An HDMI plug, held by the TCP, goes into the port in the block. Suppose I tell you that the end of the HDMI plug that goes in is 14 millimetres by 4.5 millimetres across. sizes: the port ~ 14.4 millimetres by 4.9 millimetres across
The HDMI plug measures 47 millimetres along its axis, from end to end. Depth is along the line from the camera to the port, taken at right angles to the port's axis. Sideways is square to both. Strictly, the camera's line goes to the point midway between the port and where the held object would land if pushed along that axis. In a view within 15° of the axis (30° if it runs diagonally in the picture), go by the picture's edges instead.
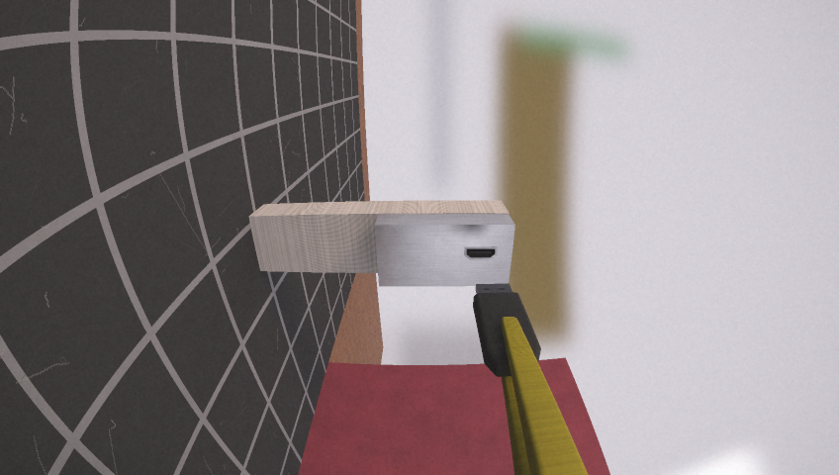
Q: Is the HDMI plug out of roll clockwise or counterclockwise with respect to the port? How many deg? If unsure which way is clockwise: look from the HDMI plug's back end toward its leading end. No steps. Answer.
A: 0°

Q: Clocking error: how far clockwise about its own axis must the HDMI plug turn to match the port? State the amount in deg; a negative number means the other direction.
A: 0
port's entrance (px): [480, 253]
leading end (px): [492, 288]
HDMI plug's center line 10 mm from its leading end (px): [496, 301]
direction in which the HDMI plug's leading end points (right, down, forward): [0.01, -0.40, 0.91]
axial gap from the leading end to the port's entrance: 32.3 mm
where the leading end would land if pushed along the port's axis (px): [480, 253]
